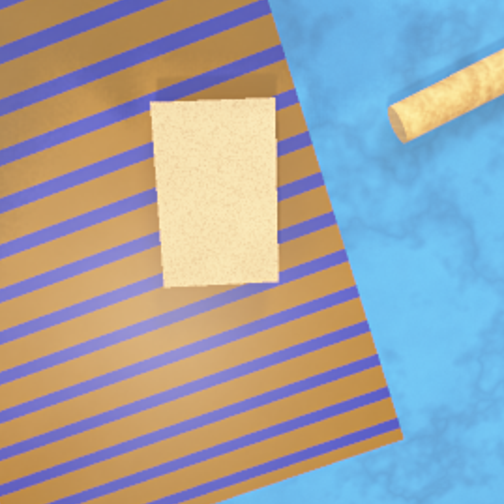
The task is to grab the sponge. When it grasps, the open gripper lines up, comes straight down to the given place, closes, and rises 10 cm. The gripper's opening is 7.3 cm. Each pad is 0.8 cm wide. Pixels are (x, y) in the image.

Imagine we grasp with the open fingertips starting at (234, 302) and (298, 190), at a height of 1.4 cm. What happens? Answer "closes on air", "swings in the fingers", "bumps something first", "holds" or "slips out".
slips out
